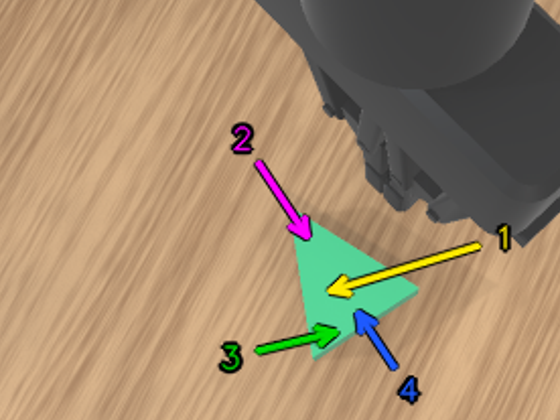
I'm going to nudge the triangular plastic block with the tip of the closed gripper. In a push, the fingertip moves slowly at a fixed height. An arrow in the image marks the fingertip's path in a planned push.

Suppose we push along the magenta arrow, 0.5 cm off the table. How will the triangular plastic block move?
It slides along with almost no turn.
